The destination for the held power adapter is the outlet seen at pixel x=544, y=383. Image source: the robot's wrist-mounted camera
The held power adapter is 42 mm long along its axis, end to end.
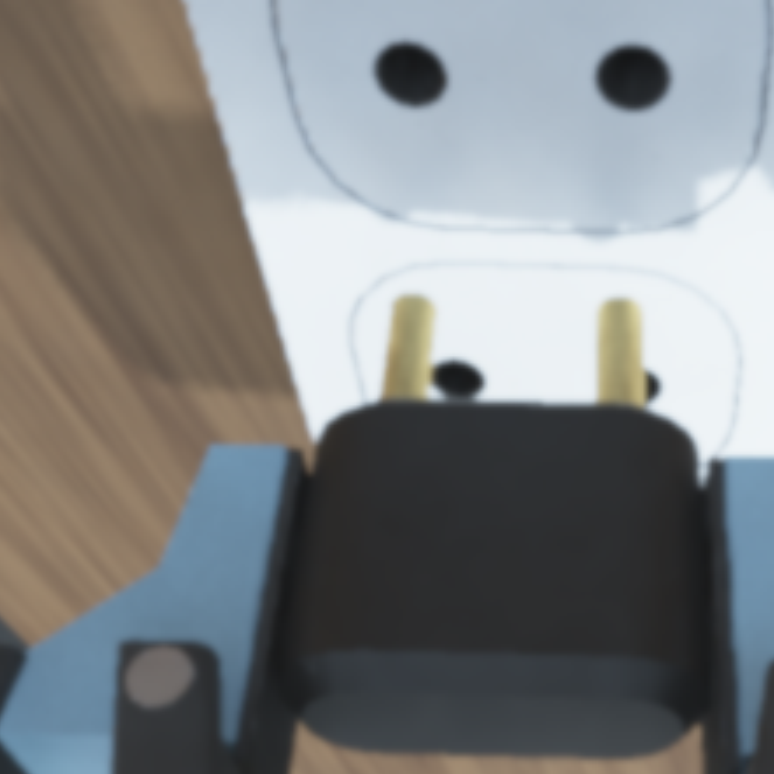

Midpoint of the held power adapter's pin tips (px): x=517, y=306
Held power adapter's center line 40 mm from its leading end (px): x=494, y=697
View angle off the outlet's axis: 46 degrees
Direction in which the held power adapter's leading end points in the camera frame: [0.03, -0.83, 0.56]
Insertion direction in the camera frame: [0.11, -0.79, 0.61]
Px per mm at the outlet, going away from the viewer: 6.5
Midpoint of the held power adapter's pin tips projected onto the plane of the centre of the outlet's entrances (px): x=527, y=250
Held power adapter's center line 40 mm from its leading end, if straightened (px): x=449, y=677

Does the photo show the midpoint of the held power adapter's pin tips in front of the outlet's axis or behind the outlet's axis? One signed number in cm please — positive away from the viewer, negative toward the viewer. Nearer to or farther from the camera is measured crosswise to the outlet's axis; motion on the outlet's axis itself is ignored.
-1.77

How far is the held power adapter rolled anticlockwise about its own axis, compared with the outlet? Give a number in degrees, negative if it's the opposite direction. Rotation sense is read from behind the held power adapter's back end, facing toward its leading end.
-3

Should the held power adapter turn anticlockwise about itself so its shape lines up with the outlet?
Yes

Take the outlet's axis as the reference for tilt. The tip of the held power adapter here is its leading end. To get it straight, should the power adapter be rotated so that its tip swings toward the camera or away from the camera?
Away from the camera

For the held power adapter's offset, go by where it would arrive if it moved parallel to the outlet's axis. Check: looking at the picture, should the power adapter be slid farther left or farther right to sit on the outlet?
Farther right

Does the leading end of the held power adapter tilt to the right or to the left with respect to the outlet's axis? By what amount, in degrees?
Left, 5 degrees

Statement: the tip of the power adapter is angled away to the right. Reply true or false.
false

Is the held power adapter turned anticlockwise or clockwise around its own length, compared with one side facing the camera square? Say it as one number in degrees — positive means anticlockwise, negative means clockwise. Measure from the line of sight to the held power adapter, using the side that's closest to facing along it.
4
